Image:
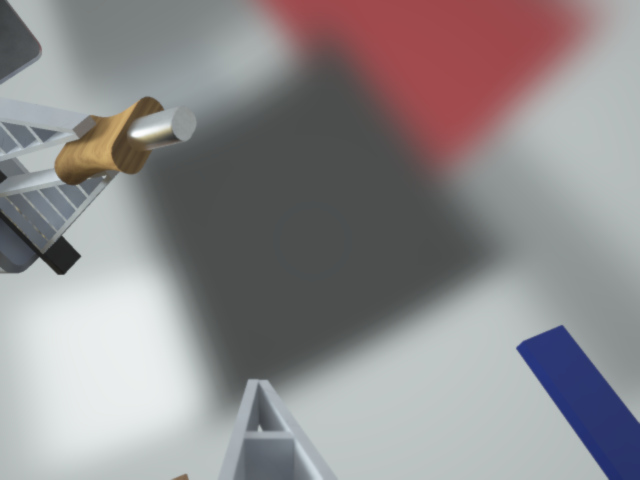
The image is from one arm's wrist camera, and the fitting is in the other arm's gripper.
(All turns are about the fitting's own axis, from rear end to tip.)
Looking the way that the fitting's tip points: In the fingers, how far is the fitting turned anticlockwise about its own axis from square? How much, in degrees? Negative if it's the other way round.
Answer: -14
